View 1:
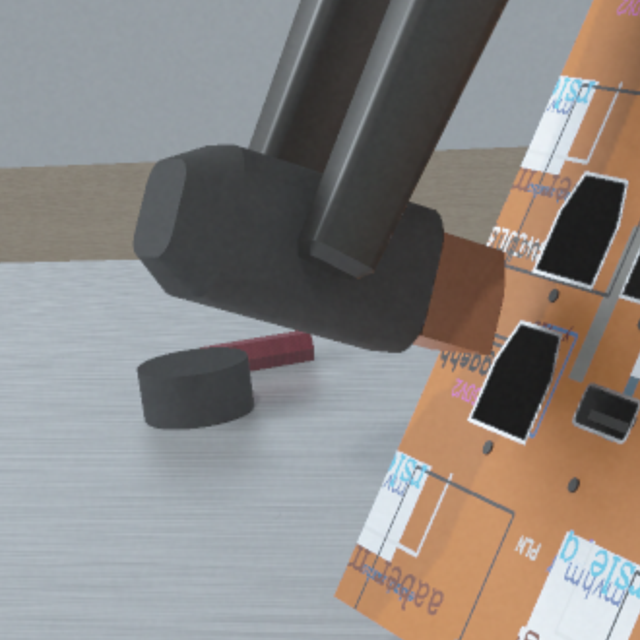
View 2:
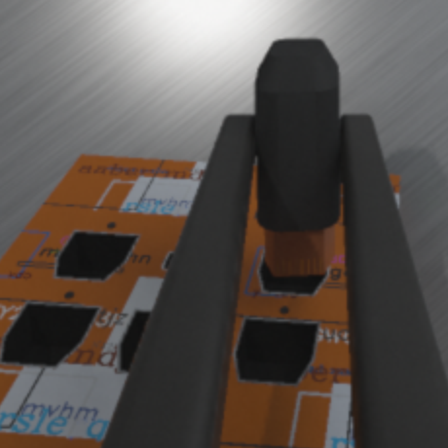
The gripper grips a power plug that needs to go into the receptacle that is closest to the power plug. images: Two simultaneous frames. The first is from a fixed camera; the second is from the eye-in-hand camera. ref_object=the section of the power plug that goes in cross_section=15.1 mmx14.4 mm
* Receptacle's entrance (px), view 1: (518, 379)
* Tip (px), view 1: (473, 301)
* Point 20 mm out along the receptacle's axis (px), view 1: (401, 326)
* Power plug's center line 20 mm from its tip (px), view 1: (349, 264)
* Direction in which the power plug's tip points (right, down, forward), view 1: [0.78, 0.22, 0.59]
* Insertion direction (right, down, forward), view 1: [0.75, 0.35, 0.56]
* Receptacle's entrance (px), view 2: (293, 269)
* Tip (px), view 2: (300, 256)
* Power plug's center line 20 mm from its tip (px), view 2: (299, 171)
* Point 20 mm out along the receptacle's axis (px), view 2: (294, 196)
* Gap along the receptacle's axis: 10 mm
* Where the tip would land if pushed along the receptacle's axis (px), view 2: (299, 293)
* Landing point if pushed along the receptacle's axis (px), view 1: (530, 328)
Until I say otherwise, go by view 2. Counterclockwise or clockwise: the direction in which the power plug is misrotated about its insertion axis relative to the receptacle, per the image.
counterclockwise
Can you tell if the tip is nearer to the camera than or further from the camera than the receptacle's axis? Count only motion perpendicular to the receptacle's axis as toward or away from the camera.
Nearer
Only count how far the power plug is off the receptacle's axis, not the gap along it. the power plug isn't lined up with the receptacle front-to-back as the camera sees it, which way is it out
forward, toward the camera
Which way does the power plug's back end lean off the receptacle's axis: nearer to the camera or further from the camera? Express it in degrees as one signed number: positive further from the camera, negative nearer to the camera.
8
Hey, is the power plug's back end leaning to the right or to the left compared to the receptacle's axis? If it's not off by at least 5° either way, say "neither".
neither
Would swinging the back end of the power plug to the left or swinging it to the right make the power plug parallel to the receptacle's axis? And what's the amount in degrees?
1° right
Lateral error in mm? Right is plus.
1 mm
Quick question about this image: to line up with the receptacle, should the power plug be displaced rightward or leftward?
It should be displaced leftward.
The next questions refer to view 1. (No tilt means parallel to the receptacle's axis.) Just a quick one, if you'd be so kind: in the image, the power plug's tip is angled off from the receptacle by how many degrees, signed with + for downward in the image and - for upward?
-7°
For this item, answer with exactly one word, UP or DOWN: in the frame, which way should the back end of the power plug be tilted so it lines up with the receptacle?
UP
